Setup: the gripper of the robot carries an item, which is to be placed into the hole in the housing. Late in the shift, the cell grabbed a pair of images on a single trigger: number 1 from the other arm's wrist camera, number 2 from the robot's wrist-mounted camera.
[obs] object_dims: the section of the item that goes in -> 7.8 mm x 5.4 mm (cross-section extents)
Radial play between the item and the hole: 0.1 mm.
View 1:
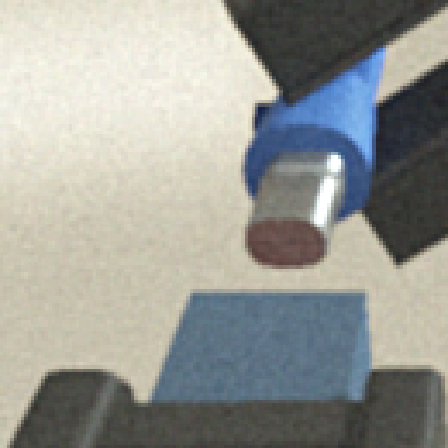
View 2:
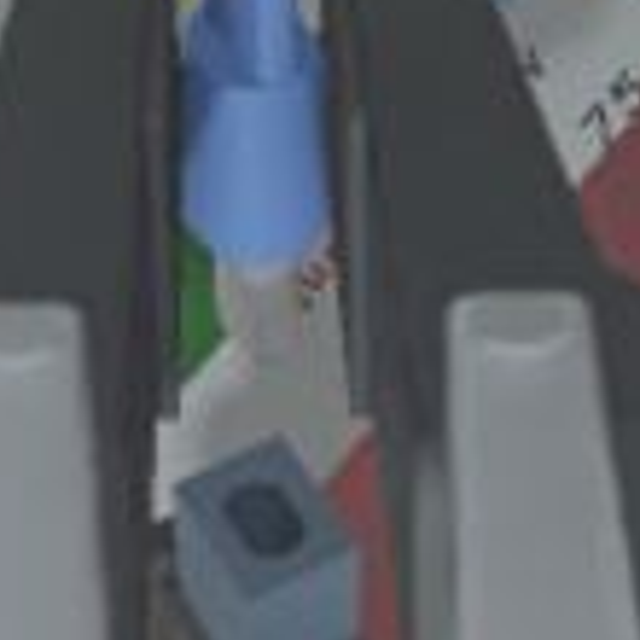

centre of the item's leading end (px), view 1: (285,243)
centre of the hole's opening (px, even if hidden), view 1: (285,351)
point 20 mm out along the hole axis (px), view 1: (316,234)
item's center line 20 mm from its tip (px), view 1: (313,152)
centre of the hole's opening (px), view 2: (264,515)
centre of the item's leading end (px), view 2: (258,323)
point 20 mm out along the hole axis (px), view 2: (259,369)
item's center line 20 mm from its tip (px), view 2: (252,155)
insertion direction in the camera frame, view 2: [0.06, 0.80, 0.60]
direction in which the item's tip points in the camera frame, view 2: [0.06, 0.80, 0.60]
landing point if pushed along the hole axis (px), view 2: (262,480)
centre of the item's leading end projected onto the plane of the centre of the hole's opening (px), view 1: (248,369)

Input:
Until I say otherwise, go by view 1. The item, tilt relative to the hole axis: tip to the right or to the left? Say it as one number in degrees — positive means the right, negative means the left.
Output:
0

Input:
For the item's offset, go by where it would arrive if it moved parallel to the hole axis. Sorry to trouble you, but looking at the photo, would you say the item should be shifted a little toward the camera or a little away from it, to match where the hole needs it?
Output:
toward

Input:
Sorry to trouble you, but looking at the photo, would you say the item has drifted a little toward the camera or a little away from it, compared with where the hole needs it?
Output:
away

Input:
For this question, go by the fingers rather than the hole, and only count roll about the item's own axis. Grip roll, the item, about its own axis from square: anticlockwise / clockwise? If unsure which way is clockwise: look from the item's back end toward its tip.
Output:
anticlockwise

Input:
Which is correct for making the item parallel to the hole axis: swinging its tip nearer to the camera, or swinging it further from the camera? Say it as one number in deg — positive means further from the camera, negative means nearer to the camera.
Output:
0

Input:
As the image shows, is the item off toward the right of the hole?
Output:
No

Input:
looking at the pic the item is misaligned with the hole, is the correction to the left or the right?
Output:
to the right

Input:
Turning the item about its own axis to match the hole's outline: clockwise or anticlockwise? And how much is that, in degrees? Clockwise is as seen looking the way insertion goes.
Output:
0°

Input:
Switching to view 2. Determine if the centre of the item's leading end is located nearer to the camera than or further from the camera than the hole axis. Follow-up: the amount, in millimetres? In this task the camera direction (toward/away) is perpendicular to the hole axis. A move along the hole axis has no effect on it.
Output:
4 mm further

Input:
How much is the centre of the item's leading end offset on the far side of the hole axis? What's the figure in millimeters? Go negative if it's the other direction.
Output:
4
